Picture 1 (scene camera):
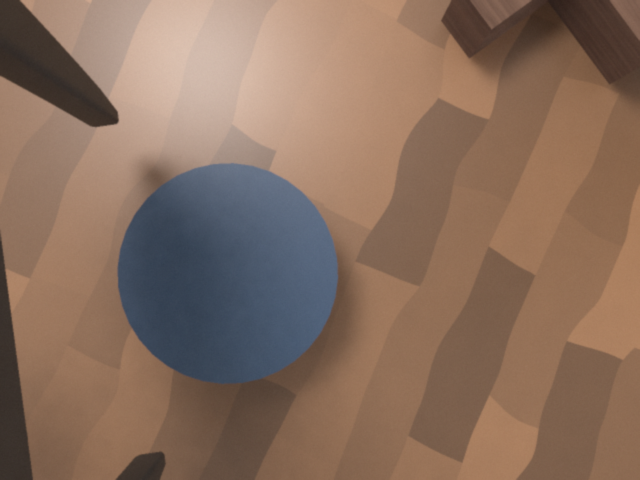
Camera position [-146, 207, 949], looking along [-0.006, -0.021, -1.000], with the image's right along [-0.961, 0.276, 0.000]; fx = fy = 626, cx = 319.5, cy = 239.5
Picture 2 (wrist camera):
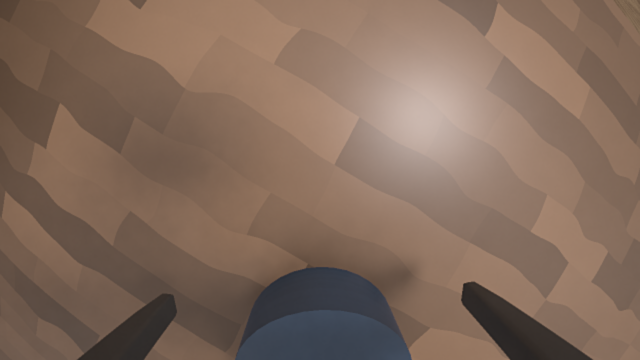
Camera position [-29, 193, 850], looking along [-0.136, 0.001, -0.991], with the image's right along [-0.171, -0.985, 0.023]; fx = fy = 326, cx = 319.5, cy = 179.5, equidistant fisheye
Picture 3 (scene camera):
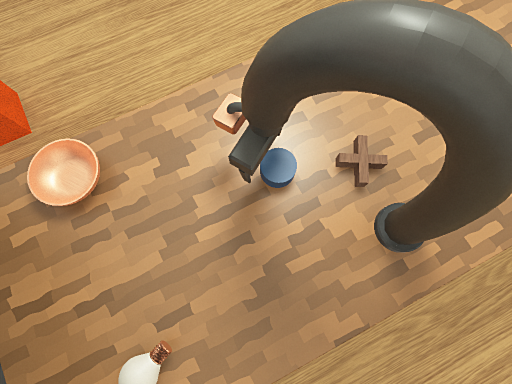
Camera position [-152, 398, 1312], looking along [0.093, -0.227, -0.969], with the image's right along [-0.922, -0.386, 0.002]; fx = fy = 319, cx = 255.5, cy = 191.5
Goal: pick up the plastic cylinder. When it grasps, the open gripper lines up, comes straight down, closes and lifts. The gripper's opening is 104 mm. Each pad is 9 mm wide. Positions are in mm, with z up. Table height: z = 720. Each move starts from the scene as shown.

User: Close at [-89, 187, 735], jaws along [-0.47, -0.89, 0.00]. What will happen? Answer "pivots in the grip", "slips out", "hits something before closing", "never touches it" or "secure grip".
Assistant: slips out

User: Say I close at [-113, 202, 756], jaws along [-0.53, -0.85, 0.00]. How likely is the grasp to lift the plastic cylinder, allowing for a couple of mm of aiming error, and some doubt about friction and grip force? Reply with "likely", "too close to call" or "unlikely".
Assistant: too close to call

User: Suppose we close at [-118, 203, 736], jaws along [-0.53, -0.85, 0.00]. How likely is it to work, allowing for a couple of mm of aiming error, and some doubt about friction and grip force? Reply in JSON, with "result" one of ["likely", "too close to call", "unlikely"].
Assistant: {"result": "likely"}

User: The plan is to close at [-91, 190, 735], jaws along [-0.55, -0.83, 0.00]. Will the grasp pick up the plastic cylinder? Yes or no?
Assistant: No

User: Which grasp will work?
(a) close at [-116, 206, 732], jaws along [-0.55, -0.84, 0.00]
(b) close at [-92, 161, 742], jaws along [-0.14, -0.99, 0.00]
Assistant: (a)

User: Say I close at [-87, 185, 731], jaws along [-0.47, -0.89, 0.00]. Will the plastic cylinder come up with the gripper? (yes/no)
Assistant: no

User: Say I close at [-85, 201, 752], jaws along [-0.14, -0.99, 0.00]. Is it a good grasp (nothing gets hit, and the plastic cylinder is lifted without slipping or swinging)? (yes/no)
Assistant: no
